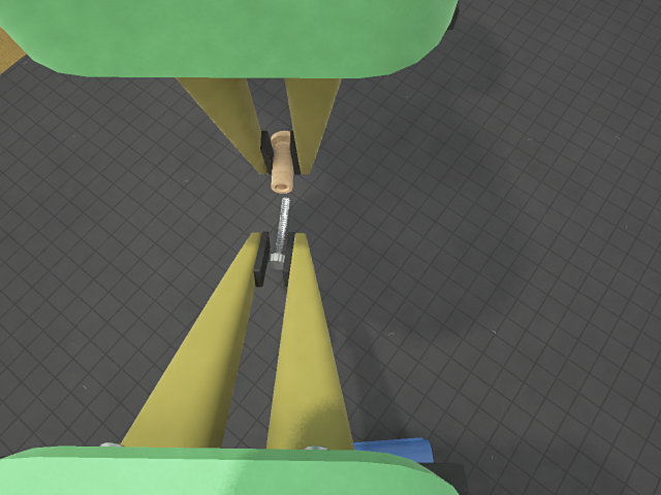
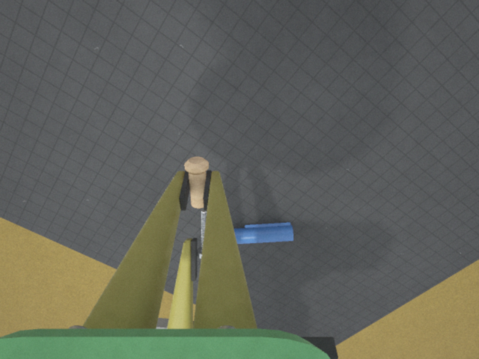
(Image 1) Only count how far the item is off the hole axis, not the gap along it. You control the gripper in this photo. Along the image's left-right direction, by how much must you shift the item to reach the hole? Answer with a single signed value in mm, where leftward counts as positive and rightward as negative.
+2.0 mm
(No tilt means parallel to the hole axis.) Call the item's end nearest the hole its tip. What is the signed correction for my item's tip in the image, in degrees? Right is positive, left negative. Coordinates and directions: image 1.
-4°
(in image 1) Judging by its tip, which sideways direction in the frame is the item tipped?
Right
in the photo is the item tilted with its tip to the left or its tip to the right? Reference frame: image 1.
right
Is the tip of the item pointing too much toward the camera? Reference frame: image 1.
No
